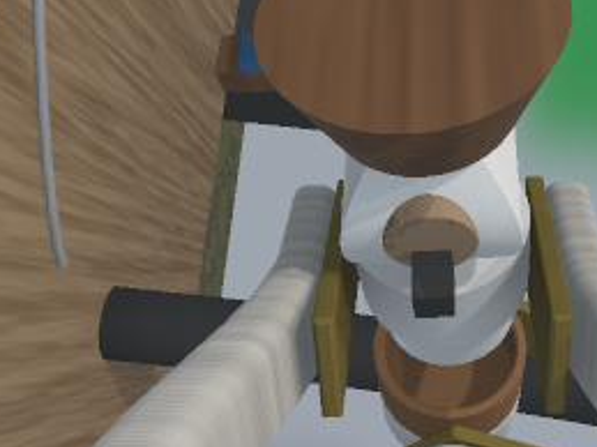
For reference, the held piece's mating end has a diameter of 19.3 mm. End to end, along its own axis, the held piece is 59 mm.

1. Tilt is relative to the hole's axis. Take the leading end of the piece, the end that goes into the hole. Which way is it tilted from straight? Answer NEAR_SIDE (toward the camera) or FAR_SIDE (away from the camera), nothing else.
NEAR_SIDE

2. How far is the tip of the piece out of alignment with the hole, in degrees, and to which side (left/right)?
4 degrees, right

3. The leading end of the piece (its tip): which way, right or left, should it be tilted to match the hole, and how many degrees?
Left, 4°

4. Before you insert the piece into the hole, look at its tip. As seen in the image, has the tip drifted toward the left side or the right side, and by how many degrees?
The right side, 4 degrees
